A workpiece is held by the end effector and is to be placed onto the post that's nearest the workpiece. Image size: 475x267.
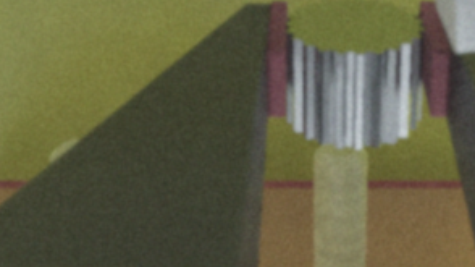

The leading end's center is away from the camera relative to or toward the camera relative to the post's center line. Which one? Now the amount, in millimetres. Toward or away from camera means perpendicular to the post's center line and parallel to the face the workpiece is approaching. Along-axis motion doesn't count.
Toward, 12.1 mm
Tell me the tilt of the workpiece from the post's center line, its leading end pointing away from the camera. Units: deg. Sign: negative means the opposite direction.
3
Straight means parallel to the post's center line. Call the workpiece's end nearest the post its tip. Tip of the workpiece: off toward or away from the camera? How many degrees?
Away, 3°
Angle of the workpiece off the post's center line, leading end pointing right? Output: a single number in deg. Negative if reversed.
0
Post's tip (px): (341, 147)
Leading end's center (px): (352, 113)
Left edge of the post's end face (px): (323, 147)
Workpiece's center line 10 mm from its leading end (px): (353, 51)
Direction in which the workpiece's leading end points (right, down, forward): [0.00, 0.94, 0.33]
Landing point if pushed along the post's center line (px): (351, 186)
